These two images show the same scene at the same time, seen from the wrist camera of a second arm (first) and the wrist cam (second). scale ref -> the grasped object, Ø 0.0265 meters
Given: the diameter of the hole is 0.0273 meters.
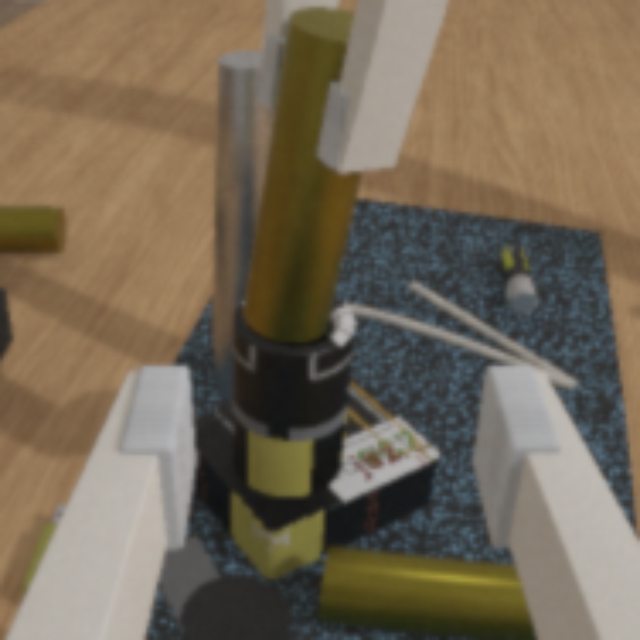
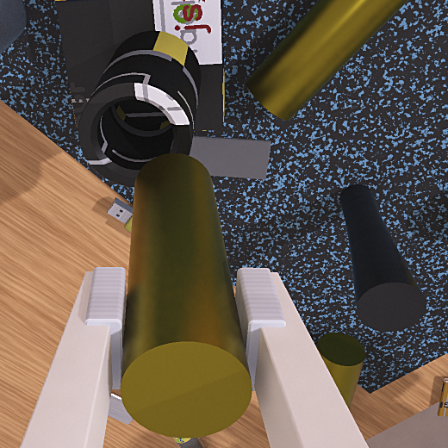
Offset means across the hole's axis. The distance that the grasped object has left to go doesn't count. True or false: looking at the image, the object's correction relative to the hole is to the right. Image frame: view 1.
True

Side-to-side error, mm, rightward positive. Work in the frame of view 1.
-2.5 mm

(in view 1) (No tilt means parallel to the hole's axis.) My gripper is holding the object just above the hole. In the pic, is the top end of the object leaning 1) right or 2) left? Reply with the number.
1

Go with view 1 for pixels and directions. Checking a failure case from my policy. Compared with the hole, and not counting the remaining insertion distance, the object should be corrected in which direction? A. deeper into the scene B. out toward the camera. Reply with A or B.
A

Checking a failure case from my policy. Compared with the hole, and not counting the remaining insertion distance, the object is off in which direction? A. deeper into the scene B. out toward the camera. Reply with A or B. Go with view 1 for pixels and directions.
B

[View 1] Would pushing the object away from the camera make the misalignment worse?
No

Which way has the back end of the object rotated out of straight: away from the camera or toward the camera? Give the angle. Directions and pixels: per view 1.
Toward the camera, 4°
